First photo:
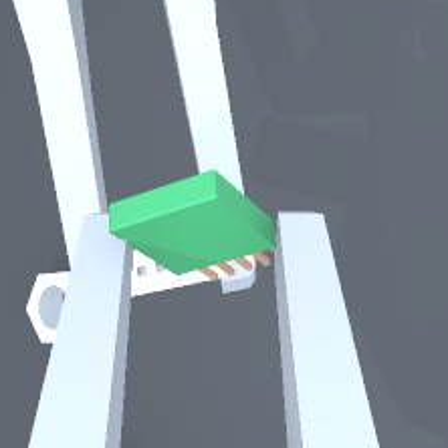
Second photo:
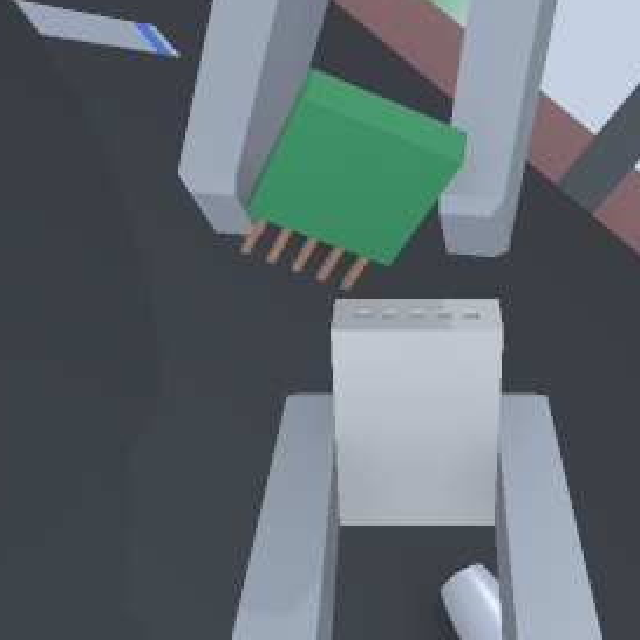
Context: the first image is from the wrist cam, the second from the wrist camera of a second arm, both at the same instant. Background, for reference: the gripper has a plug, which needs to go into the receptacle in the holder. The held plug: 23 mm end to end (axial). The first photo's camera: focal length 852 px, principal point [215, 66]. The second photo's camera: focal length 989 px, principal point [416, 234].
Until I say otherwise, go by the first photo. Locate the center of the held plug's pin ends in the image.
[250, 267]

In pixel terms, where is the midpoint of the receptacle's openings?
[160, 267]

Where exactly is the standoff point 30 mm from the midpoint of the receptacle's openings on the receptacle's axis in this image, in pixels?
[145, 261]

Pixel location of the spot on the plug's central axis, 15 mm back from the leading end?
[193, 225]

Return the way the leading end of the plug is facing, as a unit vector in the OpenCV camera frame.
[0.47, 0.50, 0.73]

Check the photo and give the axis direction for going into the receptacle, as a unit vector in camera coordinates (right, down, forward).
[-0.01, 0.25, 0.97]

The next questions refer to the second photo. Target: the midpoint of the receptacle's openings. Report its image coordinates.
[416, 314]

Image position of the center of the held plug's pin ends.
[296, 268]

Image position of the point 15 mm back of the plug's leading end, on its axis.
[353, 172]

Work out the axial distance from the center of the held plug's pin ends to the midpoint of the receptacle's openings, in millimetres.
4

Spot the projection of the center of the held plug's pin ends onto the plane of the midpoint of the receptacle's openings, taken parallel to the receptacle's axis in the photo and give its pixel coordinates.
[298, 301]

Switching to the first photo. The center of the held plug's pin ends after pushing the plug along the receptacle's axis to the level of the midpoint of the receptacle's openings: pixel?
[248, 268]

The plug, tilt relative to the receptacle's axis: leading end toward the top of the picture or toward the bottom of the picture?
down

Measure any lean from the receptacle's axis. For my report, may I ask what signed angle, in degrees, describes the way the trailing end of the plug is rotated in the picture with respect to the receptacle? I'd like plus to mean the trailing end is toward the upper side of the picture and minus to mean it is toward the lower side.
+18°

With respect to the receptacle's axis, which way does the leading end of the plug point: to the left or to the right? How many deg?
29 degrees right

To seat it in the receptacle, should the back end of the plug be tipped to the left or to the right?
right

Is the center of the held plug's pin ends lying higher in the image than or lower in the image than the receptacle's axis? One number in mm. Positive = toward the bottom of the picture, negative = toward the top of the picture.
0

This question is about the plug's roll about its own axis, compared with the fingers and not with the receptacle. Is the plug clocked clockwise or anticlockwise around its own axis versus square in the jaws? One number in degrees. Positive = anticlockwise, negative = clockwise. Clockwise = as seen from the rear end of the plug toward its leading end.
+4

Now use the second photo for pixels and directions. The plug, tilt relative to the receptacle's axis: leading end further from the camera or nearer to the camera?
further

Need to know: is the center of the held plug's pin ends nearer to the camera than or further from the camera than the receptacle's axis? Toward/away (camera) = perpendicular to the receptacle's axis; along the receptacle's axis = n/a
further

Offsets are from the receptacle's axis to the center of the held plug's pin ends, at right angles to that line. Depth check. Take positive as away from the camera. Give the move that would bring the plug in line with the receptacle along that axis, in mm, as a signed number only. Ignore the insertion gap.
-3
